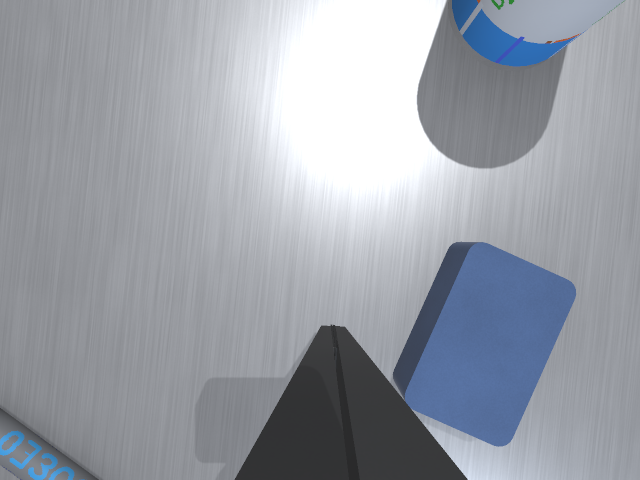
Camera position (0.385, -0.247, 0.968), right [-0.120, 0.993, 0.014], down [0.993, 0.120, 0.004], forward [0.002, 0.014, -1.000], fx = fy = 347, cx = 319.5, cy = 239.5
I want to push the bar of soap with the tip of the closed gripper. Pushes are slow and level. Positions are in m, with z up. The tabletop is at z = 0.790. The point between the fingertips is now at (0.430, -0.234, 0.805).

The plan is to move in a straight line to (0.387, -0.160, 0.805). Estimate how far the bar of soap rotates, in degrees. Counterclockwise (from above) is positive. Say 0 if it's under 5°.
-29
